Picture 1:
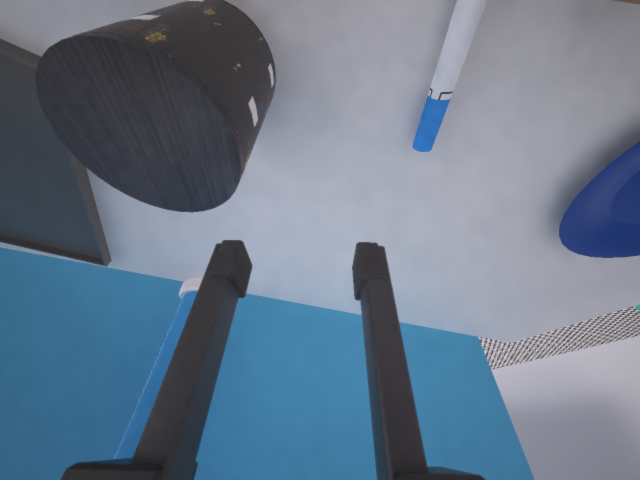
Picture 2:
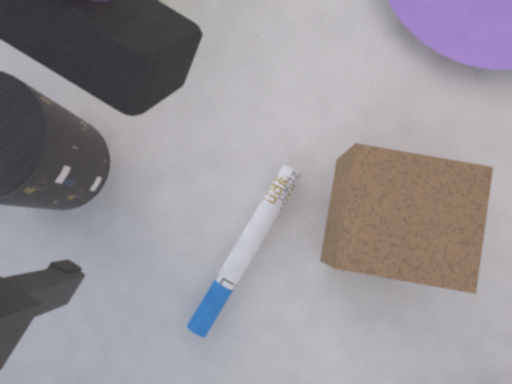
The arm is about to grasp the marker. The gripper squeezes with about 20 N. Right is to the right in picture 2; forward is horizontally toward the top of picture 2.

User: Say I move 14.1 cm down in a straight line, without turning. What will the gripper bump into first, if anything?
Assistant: The can
